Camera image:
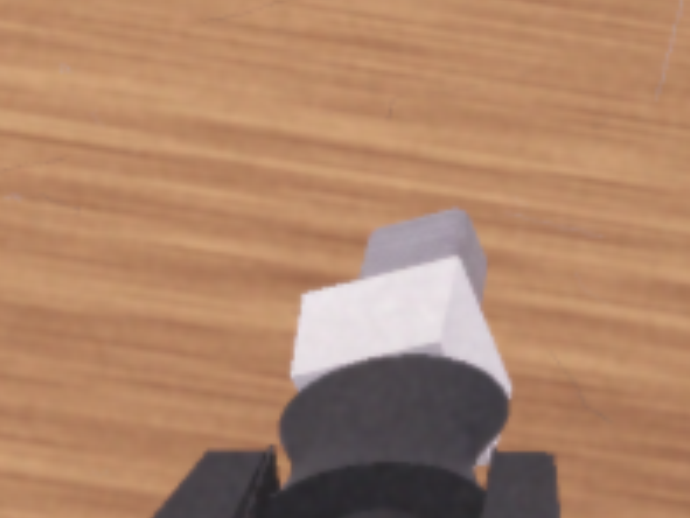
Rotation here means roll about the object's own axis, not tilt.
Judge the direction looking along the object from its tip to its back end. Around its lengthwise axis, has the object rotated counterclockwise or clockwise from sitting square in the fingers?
Clockwise

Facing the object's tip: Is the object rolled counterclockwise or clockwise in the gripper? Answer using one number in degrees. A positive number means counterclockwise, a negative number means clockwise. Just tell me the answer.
-16

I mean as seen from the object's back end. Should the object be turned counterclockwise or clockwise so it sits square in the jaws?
Clockwise

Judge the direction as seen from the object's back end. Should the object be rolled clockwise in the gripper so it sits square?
Yes
